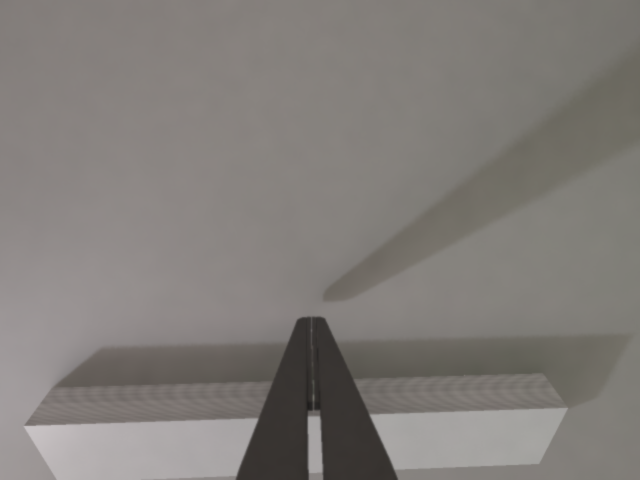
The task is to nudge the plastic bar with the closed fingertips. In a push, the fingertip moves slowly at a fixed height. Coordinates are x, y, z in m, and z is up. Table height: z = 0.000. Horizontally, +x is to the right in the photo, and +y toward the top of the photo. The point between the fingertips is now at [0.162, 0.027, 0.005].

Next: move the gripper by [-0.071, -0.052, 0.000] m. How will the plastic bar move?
It slides, and turns counterclockwise by about 10° (seen from above).
